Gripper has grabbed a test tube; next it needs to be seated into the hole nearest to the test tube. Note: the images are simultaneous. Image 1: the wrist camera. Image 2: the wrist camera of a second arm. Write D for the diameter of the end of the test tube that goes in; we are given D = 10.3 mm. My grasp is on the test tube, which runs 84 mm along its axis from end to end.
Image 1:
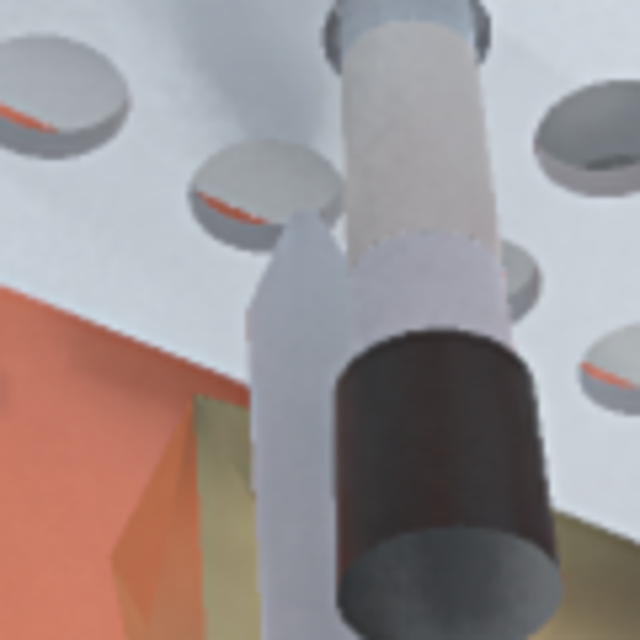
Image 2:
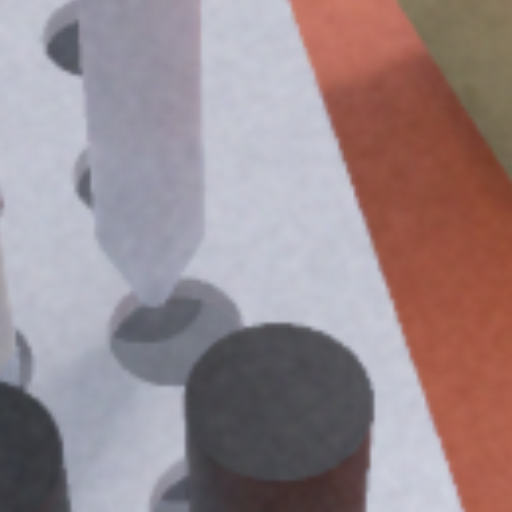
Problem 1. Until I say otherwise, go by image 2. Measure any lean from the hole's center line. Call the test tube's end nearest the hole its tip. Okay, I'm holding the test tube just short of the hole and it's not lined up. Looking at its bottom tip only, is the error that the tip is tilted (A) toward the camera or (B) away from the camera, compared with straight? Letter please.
A
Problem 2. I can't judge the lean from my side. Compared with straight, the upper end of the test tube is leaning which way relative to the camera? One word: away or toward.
away
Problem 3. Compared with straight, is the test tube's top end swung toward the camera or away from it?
The top end is swung away from the camera.
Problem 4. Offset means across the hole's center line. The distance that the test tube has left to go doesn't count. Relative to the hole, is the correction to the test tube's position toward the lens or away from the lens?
Toward the lens
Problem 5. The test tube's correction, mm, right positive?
1.9 mm
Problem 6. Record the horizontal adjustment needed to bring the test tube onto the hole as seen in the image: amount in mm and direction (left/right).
1.9 mm right
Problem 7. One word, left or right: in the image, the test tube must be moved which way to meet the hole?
right
